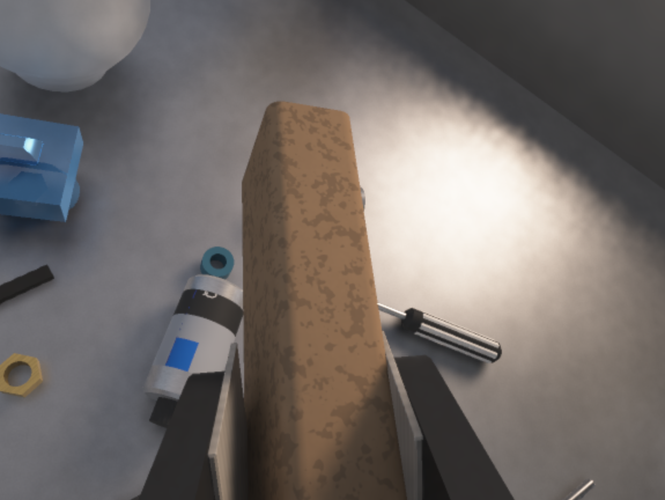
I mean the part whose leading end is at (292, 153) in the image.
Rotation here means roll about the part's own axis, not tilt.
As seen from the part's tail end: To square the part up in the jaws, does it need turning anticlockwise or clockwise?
Anticlockwise
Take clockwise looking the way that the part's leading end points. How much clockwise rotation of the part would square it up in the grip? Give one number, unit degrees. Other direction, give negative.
-18.5
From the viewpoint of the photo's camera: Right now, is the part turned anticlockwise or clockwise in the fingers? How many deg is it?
Clockwise, 18.5°
